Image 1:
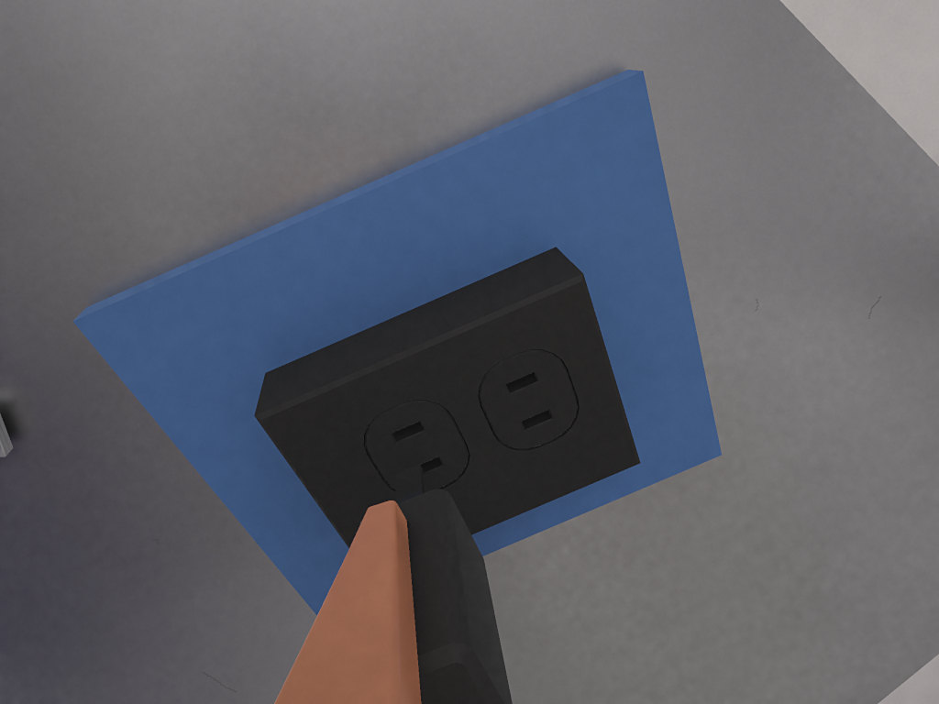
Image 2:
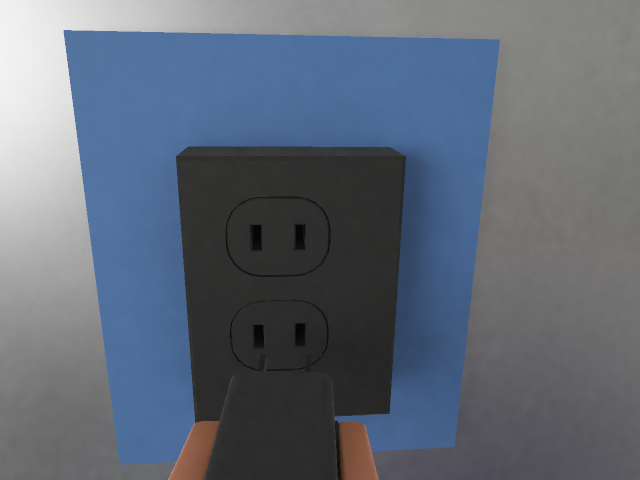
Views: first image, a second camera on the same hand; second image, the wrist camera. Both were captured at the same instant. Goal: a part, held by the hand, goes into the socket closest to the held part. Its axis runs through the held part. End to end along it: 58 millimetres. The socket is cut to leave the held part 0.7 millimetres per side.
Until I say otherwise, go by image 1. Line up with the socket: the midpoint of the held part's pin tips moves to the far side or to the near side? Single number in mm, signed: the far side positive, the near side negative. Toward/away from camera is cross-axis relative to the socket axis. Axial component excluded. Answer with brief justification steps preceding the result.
Image 1: tip at (419, 490), socket at (418, 450)
Image 2: tip at (286, 363), socket at (279, 336)
Let g be the gap along the axis, d the offset away from image 1's camera, and s the offset to the right in image 1
s ≈ -1.2 mm
In image 1 it looks 9.5 mm out along the axis: 0.6 g + 0.8 d = 9.5
In image 2 it looks 1.6 mm across the axis (right is positive): 0.96 d + 0.29 s = 1.6
Solving: g = 13.1 mm, d = 2.0 mm
Answer: -2.0
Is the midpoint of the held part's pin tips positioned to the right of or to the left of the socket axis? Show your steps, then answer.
Tip at (419, 490), socket at (418, 450)
Gap along the axis ≈ 13.0 mm
Pushed straight in, it lands at (414, 457)
Its miss has a component of 4.5 px left
Scale that way ≈ 3.86 px/mm
Offset = 4.5 / 3.86 = 1.2 mm
Answer: left
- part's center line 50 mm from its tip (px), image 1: (432, 675)
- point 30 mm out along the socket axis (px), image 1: (432, 533)
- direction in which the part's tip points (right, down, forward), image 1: [-0.12, -0.40, 0.91]
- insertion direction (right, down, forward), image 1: [-0.18, -0.45, 0.87]
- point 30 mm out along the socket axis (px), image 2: (281, 393)
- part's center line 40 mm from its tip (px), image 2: (275, 470)
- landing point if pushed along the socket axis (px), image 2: (285, 340)
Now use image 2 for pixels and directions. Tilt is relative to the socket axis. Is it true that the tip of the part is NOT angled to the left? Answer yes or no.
yes
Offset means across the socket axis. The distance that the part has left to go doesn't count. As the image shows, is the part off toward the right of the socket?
Yes
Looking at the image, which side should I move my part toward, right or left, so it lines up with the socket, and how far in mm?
Left, 1.6 mm
